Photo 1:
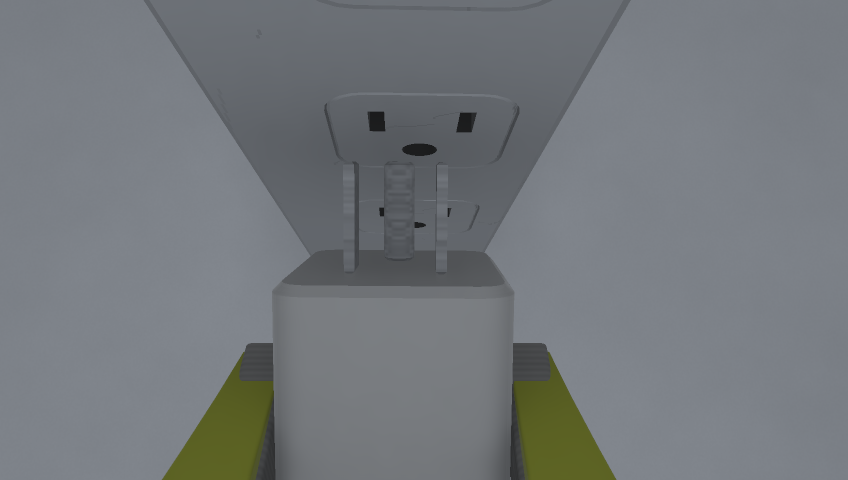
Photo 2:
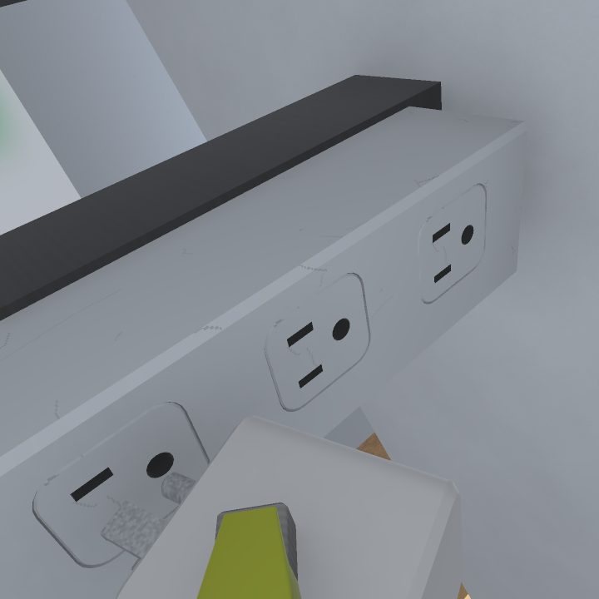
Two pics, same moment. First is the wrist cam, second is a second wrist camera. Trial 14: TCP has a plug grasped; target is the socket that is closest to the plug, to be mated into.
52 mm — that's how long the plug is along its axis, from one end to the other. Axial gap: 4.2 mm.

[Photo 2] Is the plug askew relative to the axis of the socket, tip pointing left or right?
left
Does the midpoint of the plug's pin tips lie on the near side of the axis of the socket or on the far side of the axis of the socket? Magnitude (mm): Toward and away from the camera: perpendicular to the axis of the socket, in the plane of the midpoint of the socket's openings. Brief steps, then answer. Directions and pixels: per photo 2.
Photo 2: tip at (148, 511), socket at (132, 485)
Photo 1: tip at (398, 161), socket at (420, 135)
Let g be the gap along the axis, d the offset away from photo 2's camera, and s the offset to the right in photo 2
s ≈ -0.3 mm
In photo 2 it looks 5.3 mm out along the axis: 0.73 g + 0.68 d = 5.3
In photo 1 it looks -3.3 mm across the axis (right is positive): -1.0 d - 0.01 s = -3.3
Solving: g = 4.2 mm, d = 3.3 mm
So: far side, 3.3 mm
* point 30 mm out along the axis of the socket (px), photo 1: (420, 338)
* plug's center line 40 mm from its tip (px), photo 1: (397, 422)
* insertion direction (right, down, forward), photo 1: [0.00, -0.97, 0.23]
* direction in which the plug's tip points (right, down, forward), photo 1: [0.01, -0.99, -0.12]
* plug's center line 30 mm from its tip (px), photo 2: (288, 582)
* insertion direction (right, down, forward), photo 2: [-0.64, -0.35, 0.68]
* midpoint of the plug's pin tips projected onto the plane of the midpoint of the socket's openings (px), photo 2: (138, 496)
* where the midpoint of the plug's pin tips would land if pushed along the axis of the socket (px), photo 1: (398, 134)
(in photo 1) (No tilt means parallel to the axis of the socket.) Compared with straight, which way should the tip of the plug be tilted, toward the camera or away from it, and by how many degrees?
Away from the camera, 20°
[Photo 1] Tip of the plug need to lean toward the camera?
No
